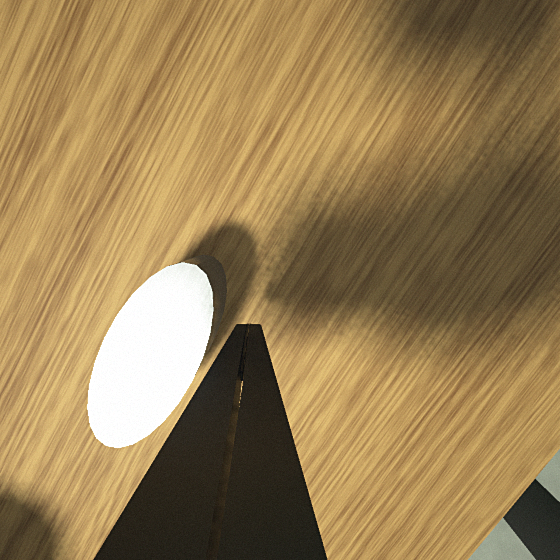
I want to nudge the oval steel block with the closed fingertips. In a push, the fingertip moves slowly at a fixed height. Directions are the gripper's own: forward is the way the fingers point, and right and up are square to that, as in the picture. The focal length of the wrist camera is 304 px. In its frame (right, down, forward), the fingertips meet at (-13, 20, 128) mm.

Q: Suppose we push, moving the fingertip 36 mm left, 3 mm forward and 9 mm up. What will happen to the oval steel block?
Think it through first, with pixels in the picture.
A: The push goes from (249, 327) to (162, 303).
In the picture, it goes mostly left.
The center of mass is at (164, 343). Projected to the push's height, it's at (159, 348).
The push's line passes above the center of mass.
Pushing left, above the center of mass, turns it counterclockwise.
Answer: It slides, and turns counterclockwise by about 35° (seen from above).

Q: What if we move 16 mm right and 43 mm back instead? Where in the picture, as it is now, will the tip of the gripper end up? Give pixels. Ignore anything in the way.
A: (291, 417)
